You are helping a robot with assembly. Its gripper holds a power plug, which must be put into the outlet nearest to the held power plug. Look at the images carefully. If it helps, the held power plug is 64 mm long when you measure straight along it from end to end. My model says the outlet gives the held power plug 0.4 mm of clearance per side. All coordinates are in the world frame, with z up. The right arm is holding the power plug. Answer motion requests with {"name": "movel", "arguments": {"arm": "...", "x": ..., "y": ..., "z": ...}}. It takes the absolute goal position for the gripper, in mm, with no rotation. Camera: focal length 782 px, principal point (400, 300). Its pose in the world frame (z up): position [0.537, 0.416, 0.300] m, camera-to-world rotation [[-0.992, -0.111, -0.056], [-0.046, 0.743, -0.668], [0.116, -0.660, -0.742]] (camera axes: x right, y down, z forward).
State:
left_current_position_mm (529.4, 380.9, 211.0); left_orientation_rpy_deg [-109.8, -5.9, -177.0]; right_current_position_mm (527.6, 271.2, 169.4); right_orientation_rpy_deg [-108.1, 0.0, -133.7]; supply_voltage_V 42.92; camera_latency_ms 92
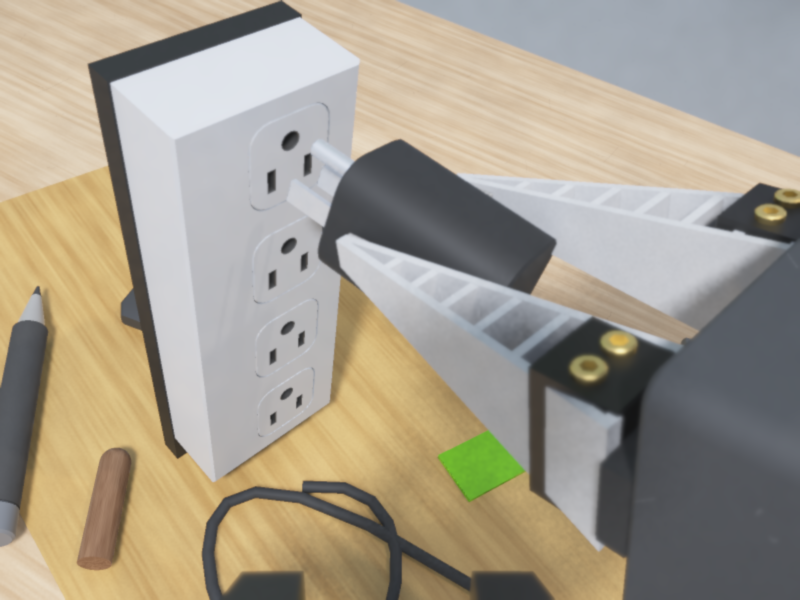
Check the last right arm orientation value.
[-108.1, 0.0, -133.7]

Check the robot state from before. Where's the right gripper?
(527.6, 271.2, 169.4)

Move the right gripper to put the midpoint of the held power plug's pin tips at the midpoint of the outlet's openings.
{"name": "movel", "arguments": {"arm": "right", "x": 534.2, "y": 260.3, "z": 162.1}}
